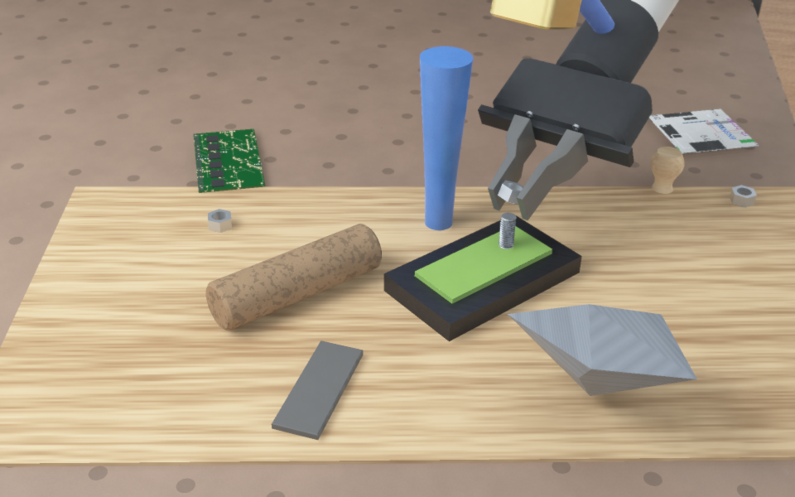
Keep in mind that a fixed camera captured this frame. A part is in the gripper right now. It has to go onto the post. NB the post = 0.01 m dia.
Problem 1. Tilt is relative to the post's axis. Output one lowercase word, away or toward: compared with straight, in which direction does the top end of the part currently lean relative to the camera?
away
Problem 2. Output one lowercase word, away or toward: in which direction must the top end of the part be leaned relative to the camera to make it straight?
toward
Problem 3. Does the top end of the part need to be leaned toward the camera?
Yes
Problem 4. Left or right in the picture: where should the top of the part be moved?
Left
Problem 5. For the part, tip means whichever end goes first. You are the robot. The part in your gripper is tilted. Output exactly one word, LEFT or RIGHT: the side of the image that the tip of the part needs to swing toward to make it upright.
RIGHT
